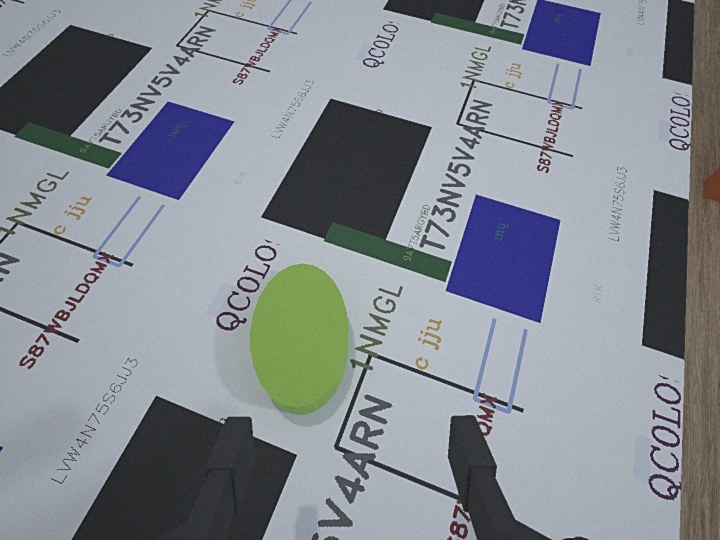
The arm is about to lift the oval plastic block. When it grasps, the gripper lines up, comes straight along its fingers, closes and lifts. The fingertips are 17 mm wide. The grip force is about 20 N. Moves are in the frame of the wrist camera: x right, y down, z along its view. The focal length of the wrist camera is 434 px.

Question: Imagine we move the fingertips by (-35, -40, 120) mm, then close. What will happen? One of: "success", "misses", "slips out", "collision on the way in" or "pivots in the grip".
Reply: success

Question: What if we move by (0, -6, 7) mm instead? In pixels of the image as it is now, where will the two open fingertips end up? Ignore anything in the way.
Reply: (258, 415) and (445, 414)

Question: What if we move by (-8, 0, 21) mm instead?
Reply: (246, 419) and (419, 418)

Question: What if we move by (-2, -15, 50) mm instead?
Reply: (273, 368) and (424, 367)

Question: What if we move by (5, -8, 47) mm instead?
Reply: (287, 385) and (440, 385)
